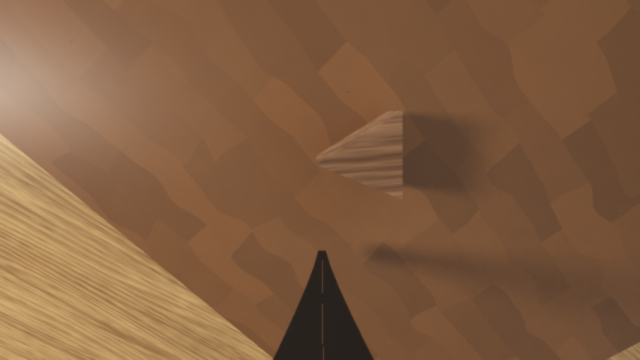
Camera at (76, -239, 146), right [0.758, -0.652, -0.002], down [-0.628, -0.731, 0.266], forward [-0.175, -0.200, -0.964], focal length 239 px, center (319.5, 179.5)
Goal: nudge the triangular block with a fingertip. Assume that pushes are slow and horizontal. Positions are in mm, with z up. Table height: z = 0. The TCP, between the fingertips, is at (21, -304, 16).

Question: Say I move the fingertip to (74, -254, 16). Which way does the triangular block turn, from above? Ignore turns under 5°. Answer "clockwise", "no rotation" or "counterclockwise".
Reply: clockwise

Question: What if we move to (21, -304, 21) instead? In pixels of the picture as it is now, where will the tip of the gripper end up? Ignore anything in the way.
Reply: (322, 262)

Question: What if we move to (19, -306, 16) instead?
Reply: (321, 262)

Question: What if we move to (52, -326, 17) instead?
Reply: (383, 252)

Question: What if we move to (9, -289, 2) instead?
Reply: (293, 241)

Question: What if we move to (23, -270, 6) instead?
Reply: (288, 211)

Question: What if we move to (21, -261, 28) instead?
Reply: (269, 216)

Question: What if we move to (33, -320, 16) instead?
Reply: (352, 263)
